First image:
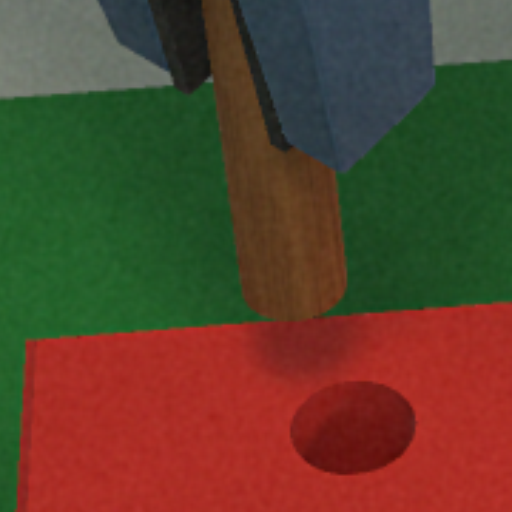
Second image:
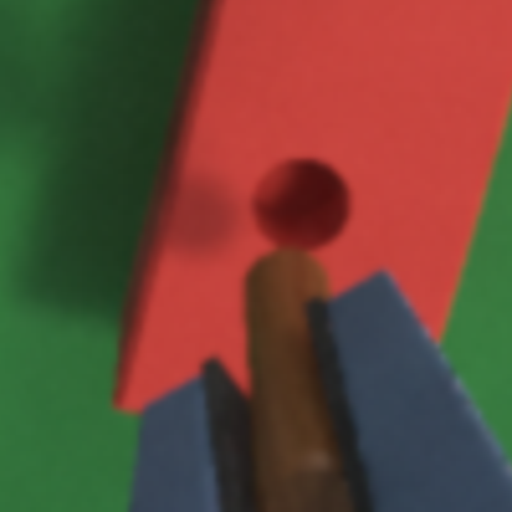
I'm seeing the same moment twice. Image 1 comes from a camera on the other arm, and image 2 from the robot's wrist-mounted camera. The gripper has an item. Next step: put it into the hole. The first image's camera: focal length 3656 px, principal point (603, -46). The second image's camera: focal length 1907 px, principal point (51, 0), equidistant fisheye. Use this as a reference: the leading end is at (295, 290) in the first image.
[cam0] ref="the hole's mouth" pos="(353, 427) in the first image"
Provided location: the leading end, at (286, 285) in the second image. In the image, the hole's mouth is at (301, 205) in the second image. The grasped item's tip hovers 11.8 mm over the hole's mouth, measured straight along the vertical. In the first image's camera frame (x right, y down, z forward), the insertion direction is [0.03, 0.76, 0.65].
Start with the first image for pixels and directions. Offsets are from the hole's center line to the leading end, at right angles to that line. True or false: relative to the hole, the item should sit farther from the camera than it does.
False
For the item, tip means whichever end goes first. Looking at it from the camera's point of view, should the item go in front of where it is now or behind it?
front
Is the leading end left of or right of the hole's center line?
left
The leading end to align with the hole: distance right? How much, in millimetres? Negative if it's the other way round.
2.6
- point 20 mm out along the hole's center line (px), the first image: (328, 207)
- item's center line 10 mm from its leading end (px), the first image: (281, 176)
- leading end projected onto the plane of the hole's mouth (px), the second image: (279, 232)
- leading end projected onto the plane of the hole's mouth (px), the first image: (311, 417)
